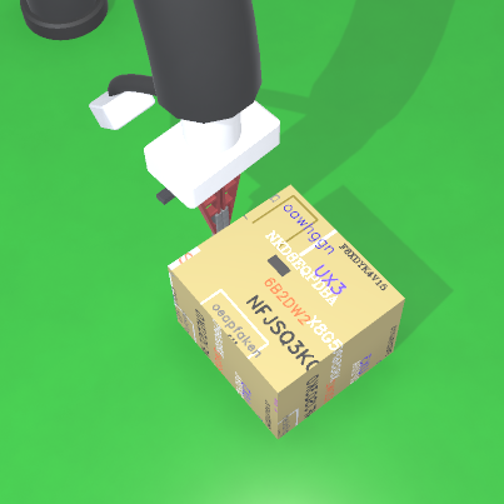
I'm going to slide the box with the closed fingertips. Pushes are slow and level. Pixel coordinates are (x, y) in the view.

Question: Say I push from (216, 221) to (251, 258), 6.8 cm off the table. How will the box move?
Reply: It slides along with almost no turn.
